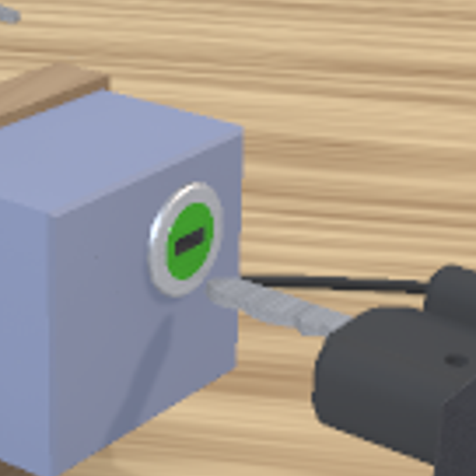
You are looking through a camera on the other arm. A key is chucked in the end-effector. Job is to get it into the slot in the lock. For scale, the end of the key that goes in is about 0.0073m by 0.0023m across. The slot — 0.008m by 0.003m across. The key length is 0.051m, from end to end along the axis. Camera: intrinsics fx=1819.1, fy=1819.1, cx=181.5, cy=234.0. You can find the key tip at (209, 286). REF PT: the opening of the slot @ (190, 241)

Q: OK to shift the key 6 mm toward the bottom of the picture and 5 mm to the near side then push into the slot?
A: No. That move goes the wrong way. Shift the key 6 mm toward the top of the picture and 5 mm to the near side. Then slide it straight in.
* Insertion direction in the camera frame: [-0.80, -0.25, 0.55]
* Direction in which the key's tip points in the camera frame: [-0.81, -0.26, 0.52]
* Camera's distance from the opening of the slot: 30.1 cm
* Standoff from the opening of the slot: 3 mm
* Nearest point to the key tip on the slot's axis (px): (206, 246)
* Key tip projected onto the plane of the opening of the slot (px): (193, 280)
